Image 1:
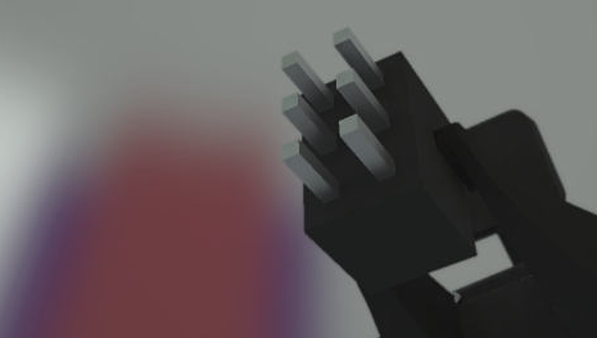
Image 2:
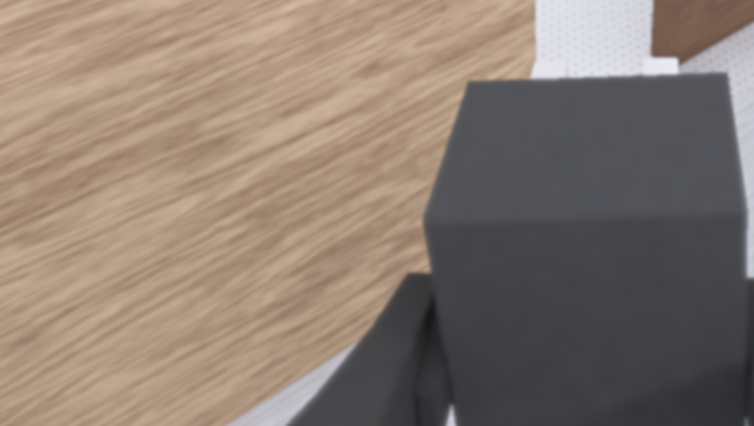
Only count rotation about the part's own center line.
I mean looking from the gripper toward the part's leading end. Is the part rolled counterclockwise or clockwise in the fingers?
Counterclockwise
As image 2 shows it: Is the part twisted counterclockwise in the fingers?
Yes
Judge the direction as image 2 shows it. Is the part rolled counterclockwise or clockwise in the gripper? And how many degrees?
4° counterclockwise
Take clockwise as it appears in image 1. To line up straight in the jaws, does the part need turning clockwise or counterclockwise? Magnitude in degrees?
4° counterclockwise
